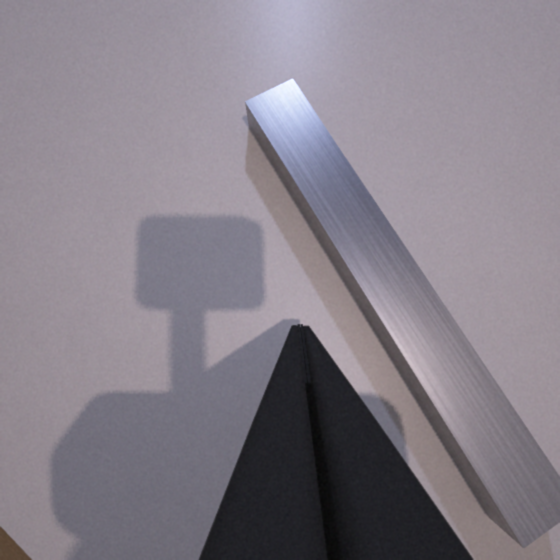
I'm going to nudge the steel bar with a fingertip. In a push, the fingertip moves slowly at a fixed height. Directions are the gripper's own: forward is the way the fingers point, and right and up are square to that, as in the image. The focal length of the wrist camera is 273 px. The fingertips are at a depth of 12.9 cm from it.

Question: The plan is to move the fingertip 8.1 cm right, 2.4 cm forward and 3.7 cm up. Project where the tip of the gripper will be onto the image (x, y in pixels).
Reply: (460, 250)

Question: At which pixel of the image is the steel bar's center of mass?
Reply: (383, 280)

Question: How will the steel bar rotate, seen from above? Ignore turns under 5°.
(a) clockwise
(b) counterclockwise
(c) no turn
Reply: b

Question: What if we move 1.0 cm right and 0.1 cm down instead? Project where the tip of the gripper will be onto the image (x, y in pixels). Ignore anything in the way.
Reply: (320, 340)

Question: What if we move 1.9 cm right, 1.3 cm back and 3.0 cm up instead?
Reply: (354, 293)
